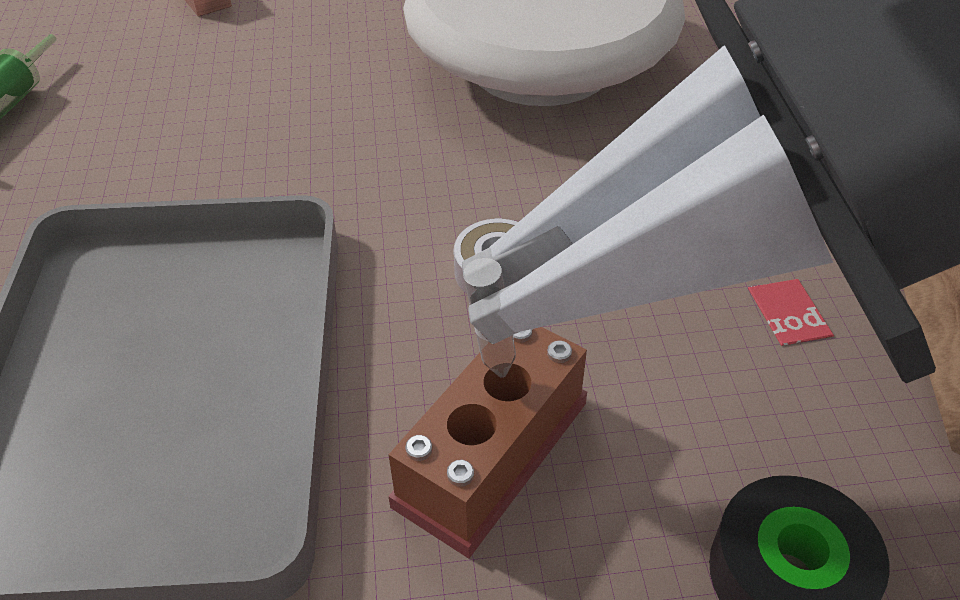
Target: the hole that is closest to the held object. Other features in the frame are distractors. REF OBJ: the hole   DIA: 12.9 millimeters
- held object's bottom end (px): [502, 374]
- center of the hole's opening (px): [507, 381]
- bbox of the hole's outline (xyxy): [483, 363, 531, 401]
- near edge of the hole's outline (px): [507, 401]
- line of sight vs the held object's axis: 37.3 degrees
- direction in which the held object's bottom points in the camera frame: [0.14, 0.66, 0.73]
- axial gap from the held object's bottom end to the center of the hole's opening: 2.1 mm
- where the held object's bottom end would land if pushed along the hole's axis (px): [502, 379]
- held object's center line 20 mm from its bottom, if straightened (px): [502, 324]
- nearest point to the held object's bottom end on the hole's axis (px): [507, 376]

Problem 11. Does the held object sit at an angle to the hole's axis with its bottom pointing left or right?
right

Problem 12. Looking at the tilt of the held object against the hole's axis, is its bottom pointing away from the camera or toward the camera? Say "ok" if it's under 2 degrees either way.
ok

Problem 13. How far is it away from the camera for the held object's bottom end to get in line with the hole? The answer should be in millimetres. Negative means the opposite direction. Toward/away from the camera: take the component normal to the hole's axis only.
-0.9

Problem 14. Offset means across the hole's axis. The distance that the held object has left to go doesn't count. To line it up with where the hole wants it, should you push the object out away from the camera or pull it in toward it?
Pull in
